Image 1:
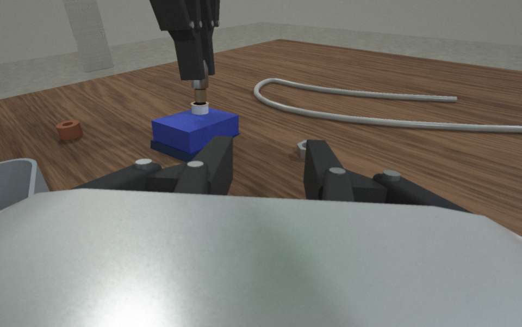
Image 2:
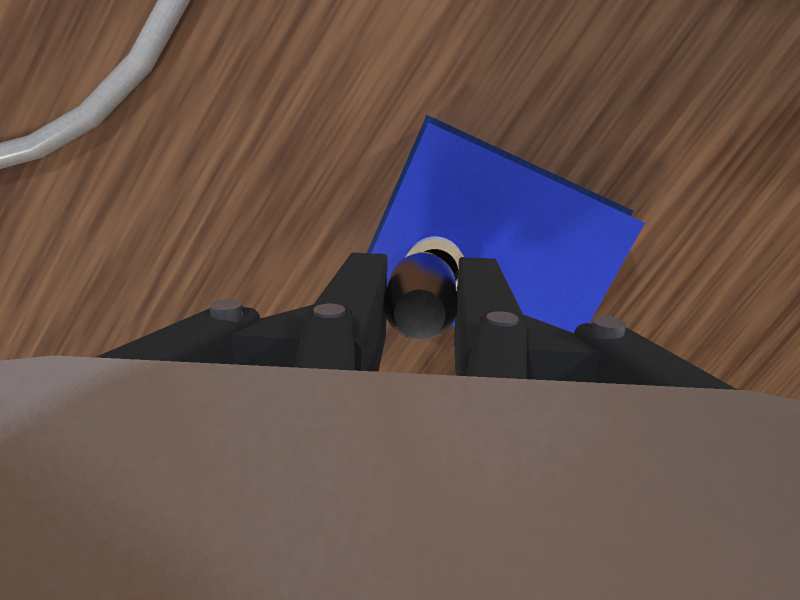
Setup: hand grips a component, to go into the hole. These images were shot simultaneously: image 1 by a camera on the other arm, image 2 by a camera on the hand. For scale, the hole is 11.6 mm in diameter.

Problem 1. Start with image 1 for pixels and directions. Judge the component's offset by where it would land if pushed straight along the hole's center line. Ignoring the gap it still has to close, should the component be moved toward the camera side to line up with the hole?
Yes
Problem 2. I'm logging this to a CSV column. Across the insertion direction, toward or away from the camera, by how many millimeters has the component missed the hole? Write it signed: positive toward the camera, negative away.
-2.5
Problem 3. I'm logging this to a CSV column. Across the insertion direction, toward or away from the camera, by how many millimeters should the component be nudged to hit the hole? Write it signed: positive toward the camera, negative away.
2.5
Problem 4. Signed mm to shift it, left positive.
1.0 mm
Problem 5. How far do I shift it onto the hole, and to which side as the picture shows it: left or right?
1.0 mm to the left
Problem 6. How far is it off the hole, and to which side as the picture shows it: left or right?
1.0 mm to the right
